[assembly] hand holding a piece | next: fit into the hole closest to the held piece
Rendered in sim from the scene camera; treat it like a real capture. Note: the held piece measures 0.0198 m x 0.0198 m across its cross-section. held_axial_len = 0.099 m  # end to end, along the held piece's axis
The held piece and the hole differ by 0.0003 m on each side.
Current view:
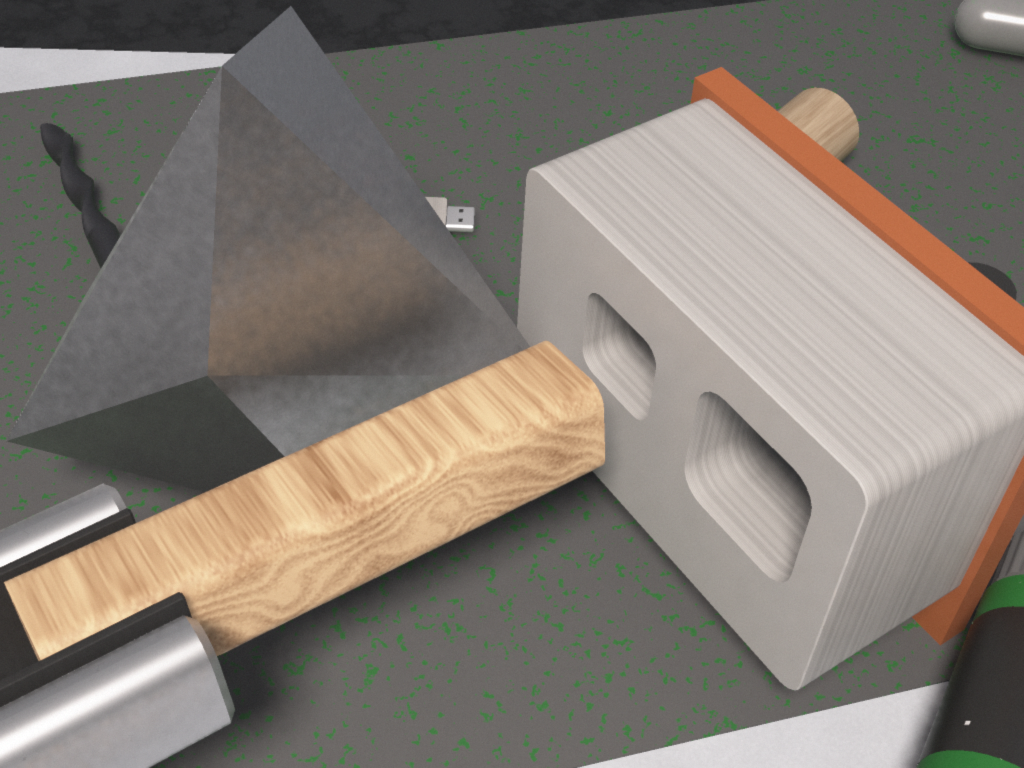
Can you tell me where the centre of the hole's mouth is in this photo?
(617, 357)

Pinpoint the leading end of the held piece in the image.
(572, 403)

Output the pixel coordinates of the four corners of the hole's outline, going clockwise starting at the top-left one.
(589, 284), (658, 353), (645, 429), (580, 360)

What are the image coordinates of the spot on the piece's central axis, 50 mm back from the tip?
(324, 520)

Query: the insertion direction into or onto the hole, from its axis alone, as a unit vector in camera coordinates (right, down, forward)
[0.83, -0.39, 0.40]

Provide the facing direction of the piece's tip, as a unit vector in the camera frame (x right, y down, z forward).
[0.84, -0.38, 0.37]

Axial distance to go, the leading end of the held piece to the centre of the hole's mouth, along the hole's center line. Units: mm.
11.5 mm

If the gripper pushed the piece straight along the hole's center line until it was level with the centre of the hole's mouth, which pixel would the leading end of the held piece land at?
(623, 378)

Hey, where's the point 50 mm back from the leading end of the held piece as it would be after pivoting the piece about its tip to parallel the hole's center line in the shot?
(328, 523)

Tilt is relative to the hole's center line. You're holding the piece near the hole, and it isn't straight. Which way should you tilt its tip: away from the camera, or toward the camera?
away

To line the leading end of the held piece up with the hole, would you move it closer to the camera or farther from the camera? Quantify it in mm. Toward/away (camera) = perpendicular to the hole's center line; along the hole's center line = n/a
closer, 1.5 mm

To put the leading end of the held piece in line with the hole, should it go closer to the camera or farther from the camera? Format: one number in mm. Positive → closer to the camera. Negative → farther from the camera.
1.5

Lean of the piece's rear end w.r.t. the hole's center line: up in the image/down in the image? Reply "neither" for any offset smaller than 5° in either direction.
neither

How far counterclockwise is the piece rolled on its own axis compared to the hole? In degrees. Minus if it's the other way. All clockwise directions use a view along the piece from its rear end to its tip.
10

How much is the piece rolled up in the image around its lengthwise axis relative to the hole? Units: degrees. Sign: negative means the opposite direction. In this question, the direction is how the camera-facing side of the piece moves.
10

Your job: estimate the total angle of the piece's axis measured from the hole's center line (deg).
2°
